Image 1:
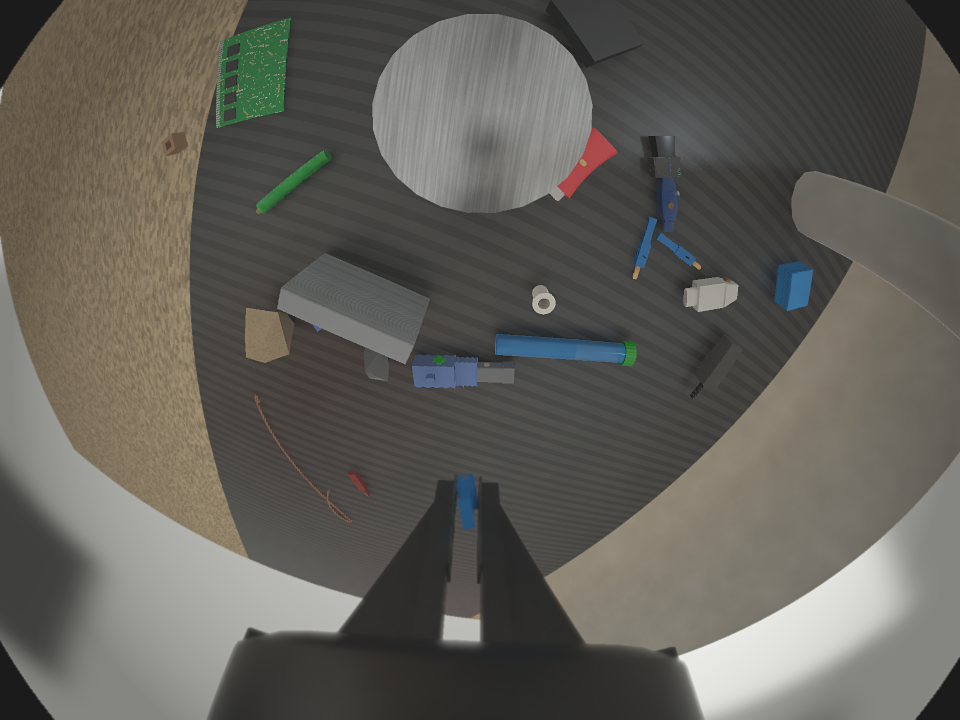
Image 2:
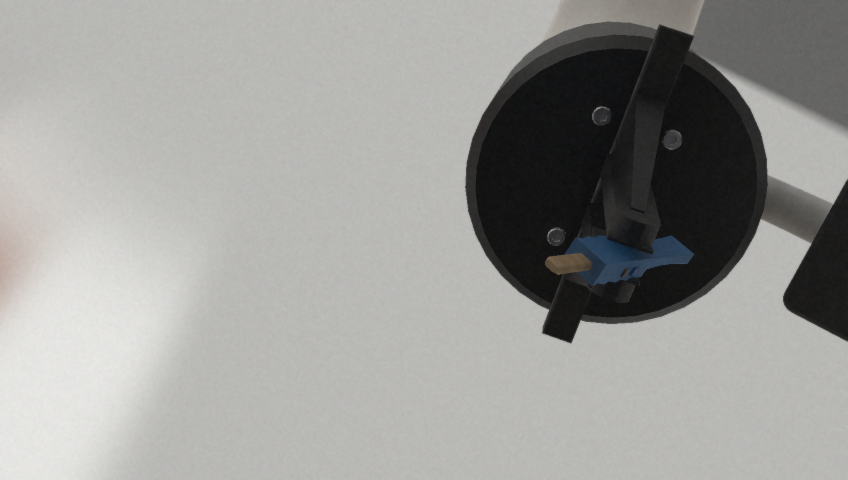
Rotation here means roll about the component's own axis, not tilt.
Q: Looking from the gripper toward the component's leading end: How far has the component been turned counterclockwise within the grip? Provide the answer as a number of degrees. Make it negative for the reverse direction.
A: 12.6
